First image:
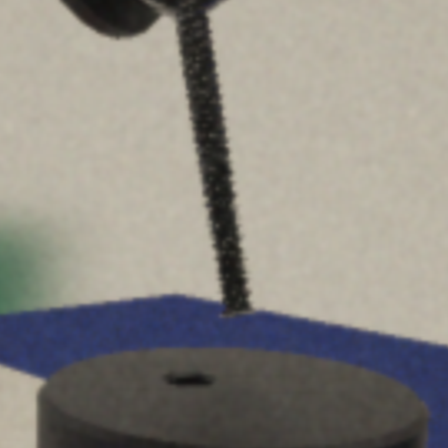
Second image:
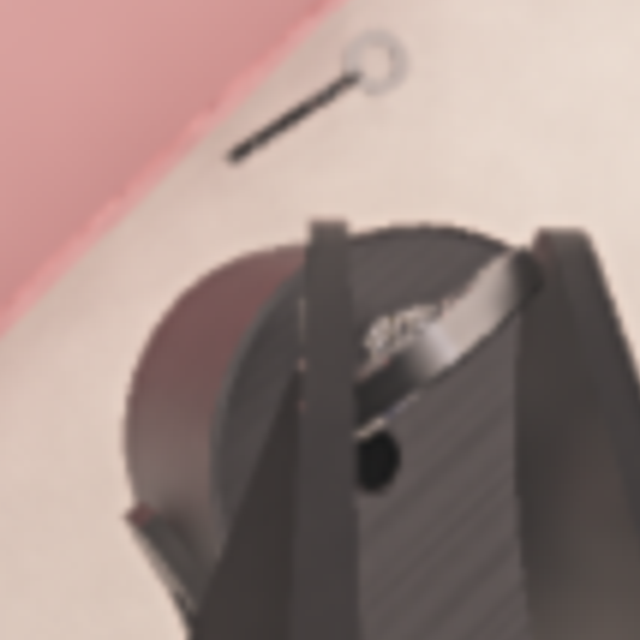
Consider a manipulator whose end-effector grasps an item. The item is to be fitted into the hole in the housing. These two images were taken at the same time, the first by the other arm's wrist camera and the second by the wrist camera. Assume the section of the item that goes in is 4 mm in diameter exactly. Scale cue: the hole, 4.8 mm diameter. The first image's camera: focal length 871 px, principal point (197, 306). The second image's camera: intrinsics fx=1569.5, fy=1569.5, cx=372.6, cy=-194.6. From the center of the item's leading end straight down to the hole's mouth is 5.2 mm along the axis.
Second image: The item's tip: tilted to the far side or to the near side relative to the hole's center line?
Far side
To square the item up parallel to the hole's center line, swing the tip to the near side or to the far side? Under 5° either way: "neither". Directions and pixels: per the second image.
Near side
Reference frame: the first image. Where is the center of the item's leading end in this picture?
(238, 315)
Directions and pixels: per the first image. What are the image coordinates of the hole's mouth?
(189, 379)
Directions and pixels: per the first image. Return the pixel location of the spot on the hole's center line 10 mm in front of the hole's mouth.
(193, 278)
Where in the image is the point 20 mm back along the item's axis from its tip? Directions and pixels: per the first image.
(209, 128)
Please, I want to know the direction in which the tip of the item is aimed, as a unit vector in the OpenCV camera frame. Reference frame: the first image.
[0.16, 0.99, 0.01]
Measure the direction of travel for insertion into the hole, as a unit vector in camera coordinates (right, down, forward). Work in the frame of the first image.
[-0.04, 0.99, 0.17]
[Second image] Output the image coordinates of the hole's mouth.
(375, 459)
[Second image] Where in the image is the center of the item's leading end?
(393, 343)
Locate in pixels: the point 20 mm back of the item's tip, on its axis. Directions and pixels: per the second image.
(411, 342)
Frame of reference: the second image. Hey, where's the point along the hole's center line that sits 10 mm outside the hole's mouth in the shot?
(415, 469)
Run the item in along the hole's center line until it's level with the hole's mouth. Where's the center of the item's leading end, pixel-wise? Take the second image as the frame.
(373, 342)
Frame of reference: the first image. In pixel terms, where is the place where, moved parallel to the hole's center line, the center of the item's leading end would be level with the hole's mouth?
(236, 363)
